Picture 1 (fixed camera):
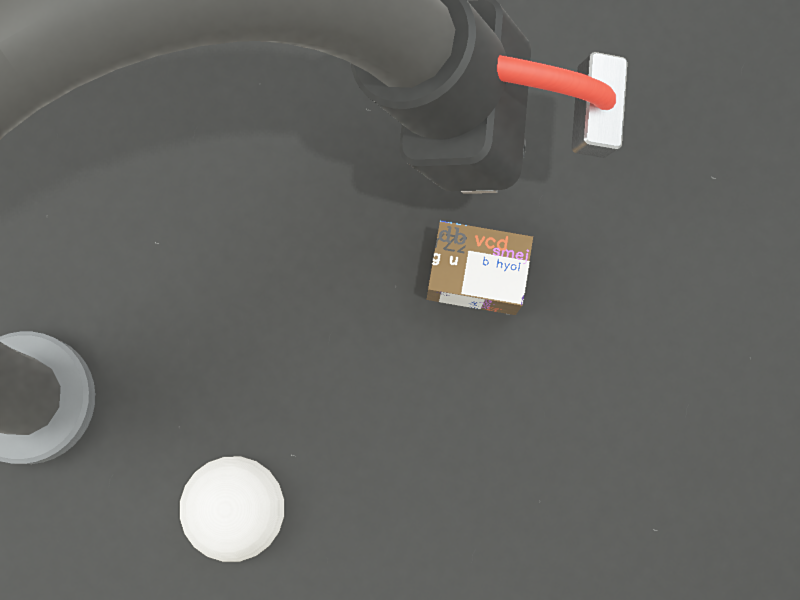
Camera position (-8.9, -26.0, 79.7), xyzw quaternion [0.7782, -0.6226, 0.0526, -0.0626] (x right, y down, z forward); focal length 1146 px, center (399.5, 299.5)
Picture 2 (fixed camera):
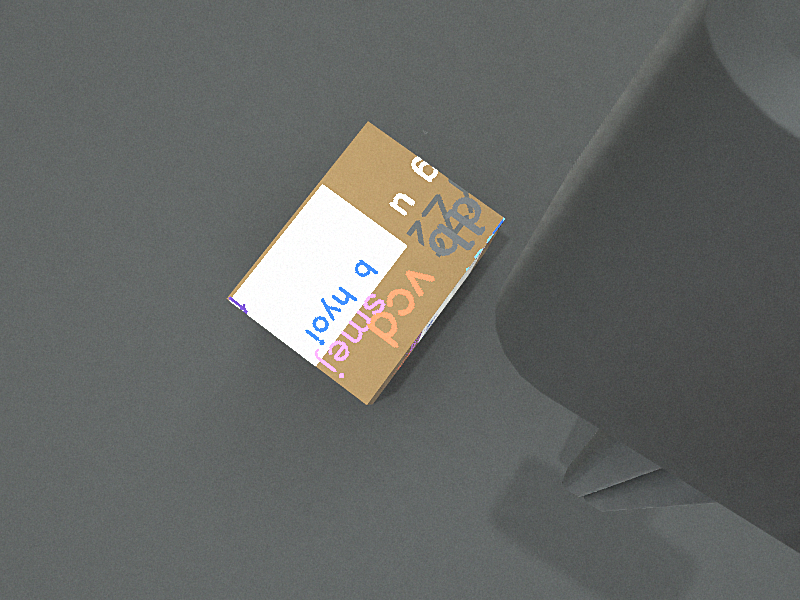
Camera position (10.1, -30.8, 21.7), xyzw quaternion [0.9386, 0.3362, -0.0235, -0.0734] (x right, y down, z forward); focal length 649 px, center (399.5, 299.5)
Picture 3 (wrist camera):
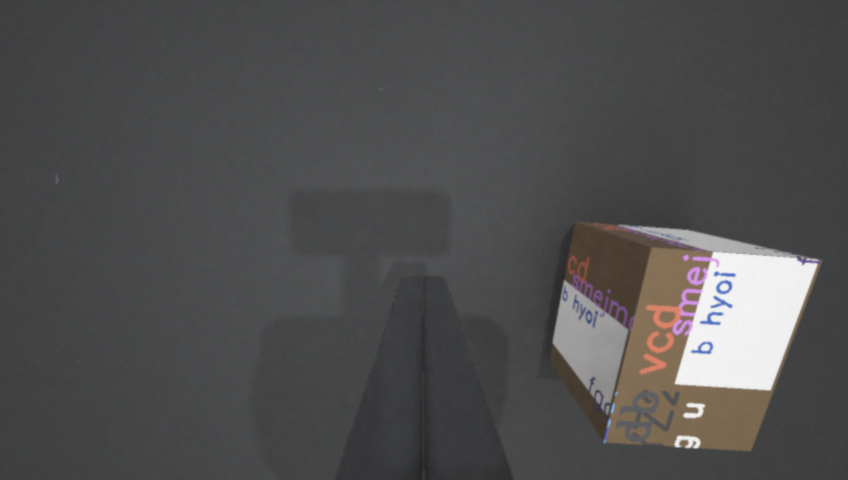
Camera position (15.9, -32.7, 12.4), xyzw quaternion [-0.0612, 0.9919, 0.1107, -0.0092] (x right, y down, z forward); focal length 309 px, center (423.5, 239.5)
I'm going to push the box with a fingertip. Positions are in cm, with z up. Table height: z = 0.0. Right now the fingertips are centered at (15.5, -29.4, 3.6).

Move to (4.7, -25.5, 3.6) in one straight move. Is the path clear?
No.

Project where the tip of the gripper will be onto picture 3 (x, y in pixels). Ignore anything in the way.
(725, 426)
